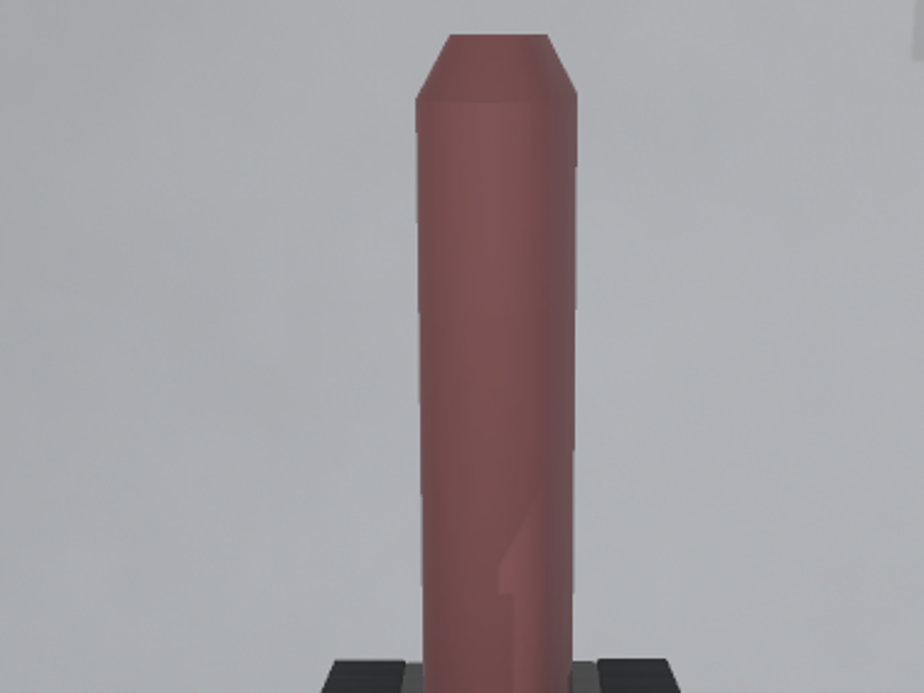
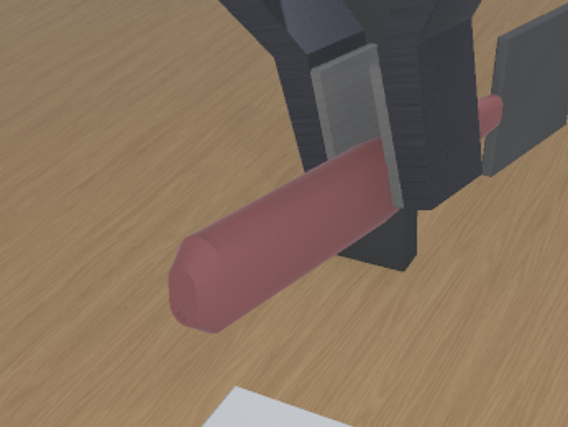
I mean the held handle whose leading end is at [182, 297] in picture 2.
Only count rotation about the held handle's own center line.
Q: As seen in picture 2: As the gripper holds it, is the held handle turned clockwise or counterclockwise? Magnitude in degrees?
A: clockwise, 15 degrees
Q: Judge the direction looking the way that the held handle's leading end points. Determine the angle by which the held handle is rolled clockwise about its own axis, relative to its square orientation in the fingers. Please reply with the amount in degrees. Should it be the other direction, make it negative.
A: -15
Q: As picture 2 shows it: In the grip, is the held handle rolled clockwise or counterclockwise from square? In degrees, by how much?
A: clockwise, 15 degrees
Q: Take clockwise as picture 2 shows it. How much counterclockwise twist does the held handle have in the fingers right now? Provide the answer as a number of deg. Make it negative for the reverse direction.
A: -15
